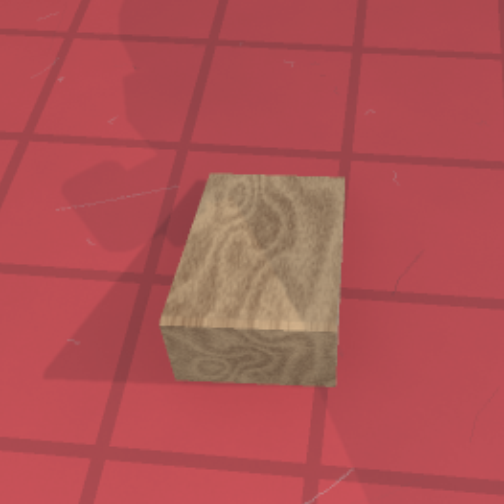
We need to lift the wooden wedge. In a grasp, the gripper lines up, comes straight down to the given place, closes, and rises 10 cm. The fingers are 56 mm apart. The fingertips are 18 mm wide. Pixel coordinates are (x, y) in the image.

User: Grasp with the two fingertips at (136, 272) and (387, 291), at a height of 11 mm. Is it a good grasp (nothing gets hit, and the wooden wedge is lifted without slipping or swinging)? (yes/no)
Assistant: yes
